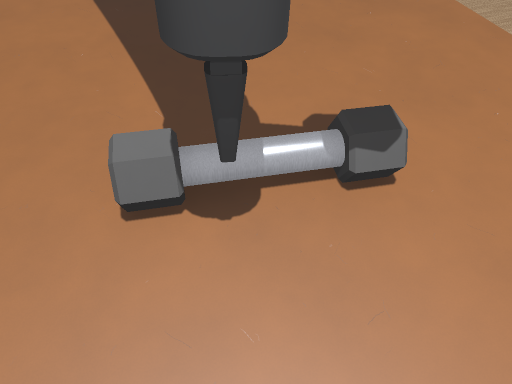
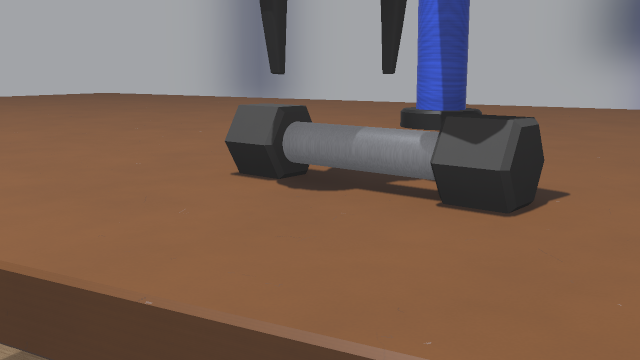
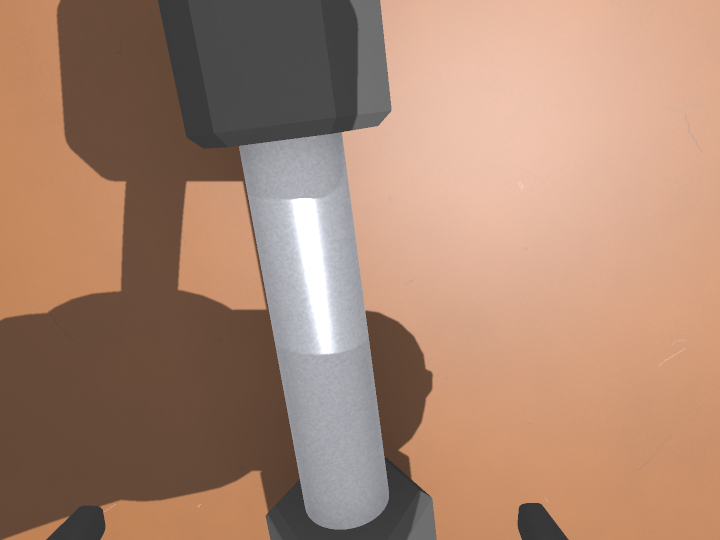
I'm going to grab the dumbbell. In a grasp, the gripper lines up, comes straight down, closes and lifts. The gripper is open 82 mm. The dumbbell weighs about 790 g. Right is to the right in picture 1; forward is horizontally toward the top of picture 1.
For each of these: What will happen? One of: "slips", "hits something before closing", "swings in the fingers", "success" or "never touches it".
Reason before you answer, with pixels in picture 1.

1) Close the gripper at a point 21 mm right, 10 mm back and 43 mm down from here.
Open fingertips: [253, 132] and [266, 228]
Their height above the table: 17 mm
Way in: clear.
The fingers overlap it by 16 mm from their tips.
Width at the pads: 24 mm
Once gripped, the pads press on it about 5° from head-on.
Weight: about 790 g
Center of mass: [261, 157], 2 mm horizontally from the middle of where it's gripped
The pads can hold that.
Answer: success
